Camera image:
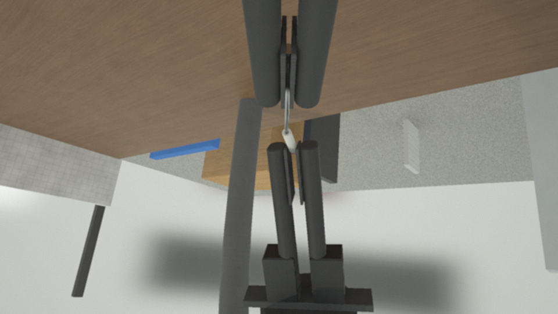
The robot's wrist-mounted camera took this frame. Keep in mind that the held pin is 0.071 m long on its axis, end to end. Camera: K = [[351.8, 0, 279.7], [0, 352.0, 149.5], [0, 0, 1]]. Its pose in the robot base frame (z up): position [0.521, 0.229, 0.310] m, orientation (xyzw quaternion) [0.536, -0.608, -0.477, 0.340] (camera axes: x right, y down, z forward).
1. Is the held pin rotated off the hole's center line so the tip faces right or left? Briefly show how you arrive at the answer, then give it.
Tip at [286, 131]
50 mm back along its center line: [287, 80]
If it were straight, that would be at [266, 81]
The difference has a component of 20.2 px right
At about 2.36 px/mm, that's 20.2 / 2.36 = 8.6 mm
Its rear end leans asin(8.6 / 50) = 10° that way, so its tip points left
Final answer: left

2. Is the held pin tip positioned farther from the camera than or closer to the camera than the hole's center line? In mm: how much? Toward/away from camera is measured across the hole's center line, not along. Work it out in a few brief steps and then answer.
Tip at [286, 131], hole at [286, 132]
Gap along the axis ≈ 2.6 mm
Pushed straight in, it lands at [287, 133]
Its miss has a component of 1.3 px closer to the camera
Scale that way ≈ 1.58 px/mm
Offset = 1.3 / 1.58 = 0.8 mm
Final answer: 0.8 mm closer

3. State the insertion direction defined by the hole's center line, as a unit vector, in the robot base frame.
[-1.00, 0.00, 0.06]

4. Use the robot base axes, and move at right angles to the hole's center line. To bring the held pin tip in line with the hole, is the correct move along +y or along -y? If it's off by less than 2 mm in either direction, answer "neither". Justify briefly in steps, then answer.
Move right ≈ -0.1 mm, along [-0.02, -0.90, -0.43]
Move farther from the camera ≈ 0.8 mm, along [-0.05, 0.43, -0.90]
y: -0.1 × -0.9 + 0.8 × 0.43 = 0.4 mm
Final answer: neither

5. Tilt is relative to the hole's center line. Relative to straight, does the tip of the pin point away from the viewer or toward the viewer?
away

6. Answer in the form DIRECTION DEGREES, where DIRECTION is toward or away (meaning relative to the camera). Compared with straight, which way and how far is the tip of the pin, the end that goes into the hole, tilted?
away 4

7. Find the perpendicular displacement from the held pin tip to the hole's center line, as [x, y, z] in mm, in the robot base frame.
[0.0, 0.5, -0.7]
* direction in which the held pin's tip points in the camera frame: [0.01, 0.38, 0.92]
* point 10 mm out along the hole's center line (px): [283, 124]
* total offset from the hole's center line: 0.9 mm
